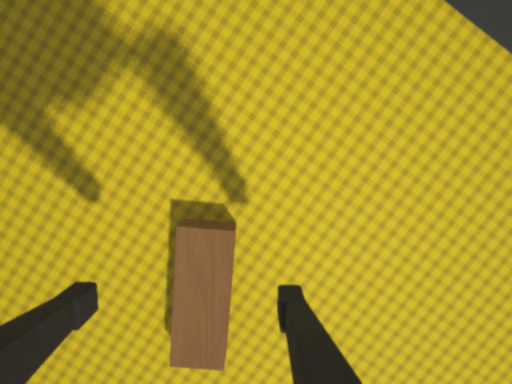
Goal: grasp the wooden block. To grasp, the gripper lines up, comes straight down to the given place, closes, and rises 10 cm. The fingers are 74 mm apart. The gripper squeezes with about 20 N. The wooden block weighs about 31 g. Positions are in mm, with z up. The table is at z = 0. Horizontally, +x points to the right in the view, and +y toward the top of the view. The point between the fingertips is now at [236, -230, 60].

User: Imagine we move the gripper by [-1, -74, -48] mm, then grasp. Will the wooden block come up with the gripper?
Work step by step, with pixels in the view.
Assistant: Open fingertips: [144, 376] and [268, 377]
Their height above the table: 13 mm
Way in: clear.
Between the pads: nothing. They close 5 mm to the side of it.
Answer: No.

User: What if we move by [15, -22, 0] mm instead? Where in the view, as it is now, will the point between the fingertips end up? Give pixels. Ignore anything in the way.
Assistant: [225, 345]

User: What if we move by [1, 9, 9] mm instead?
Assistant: [186, 286]

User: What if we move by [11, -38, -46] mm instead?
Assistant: [225, 322]

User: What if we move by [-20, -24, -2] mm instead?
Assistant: [145, 348]

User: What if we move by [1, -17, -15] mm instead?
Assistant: [198, 315]

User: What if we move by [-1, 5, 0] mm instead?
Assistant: [186, 286]
